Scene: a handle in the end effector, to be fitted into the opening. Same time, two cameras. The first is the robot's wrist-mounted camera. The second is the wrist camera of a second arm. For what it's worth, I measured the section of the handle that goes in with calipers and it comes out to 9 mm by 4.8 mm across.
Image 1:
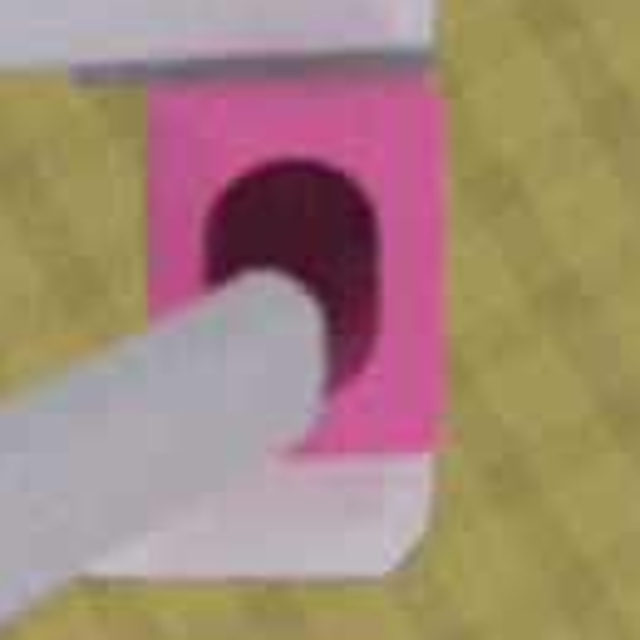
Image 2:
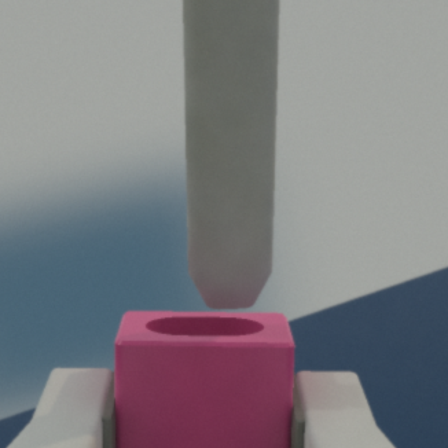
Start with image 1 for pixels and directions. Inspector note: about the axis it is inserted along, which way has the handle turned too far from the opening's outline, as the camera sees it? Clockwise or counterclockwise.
counterclockwise
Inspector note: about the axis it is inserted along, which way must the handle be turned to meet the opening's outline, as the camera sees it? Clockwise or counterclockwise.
clockwise
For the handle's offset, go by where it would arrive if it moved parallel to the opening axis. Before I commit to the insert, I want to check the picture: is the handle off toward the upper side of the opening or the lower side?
It's off toward the lower side in the picture.
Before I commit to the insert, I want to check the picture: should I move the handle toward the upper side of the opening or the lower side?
Move it toward the upper side in the picture.
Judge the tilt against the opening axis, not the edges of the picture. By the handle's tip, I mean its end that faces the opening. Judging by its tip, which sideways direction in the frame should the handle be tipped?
Left
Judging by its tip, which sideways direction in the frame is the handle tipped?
Right
